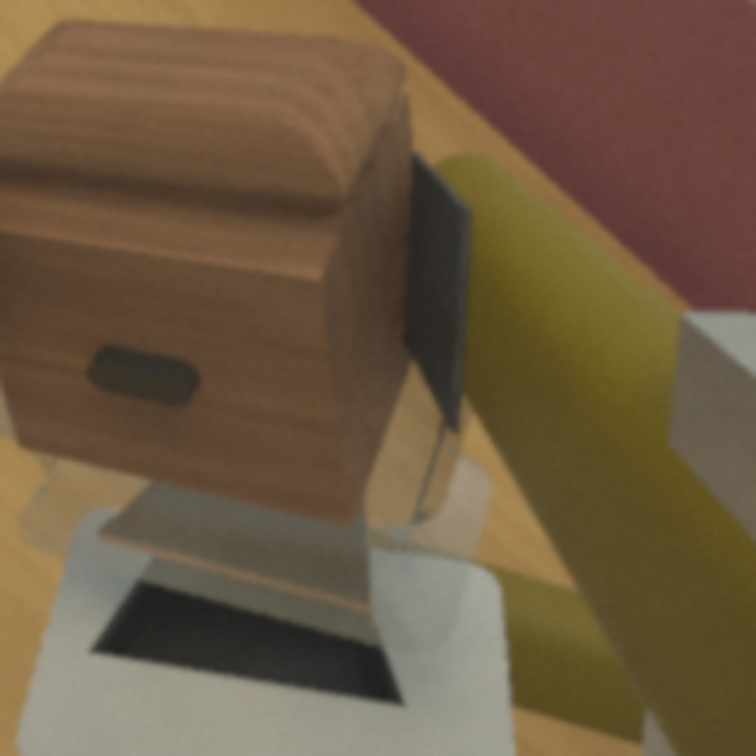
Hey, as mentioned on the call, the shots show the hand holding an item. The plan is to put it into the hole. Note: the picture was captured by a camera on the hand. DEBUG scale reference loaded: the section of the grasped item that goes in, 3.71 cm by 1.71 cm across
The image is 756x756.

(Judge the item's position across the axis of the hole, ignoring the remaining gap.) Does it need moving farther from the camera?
No.
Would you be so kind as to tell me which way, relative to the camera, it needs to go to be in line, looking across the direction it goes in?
Toward the camera
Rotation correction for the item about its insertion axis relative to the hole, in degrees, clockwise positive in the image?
-15
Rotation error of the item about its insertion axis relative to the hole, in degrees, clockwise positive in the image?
+15
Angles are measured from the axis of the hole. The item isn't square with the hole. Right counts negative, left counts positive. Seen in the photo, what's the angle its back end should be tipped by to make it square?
-10°
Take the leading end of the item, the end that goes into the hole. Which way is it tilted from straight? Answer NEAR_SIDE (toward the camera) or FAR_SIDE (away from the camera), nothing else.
FAR_SIDE
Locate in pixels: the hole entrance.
(251, 615)
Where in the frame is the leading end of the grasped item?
(258, 555)
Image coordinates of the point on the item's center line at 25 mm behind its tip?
(234, 421)
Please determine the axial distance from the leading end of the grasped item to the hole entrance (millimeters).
8.4
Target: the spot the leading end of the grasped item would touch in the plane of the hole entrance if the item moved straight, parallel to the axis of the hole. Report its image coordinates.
(254, 598)
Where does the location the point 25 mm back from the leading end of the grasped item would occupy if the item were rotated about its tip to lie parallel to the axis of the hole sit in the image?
(271, 414)
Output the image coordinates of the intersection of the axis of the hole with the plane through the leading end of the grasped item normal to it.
(255, 571)
